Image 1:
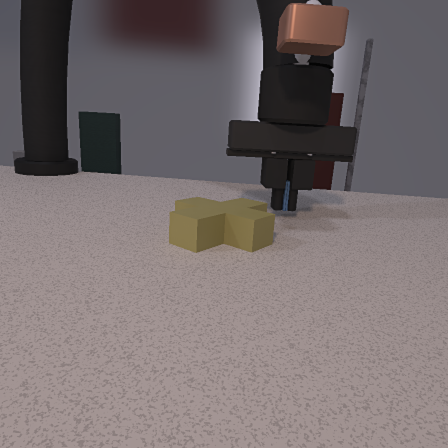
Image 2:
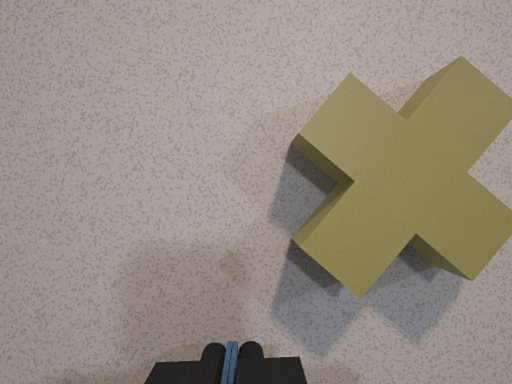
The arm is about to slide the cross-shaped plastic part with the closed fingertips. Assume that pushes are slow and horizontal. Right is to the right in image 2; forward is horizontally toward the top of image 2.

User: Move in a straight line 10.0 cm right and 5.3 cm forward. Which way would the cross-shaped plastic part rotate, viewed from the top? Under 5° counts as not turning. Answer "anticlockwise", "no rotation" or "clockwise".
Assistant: anticlockwise

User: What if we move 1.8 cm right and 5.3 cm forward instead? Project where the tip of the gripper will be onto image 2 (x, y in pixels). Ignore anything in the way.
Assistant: [280, 228]

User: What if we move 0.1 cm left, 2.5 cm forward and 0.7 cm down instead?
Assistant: [232, 295]
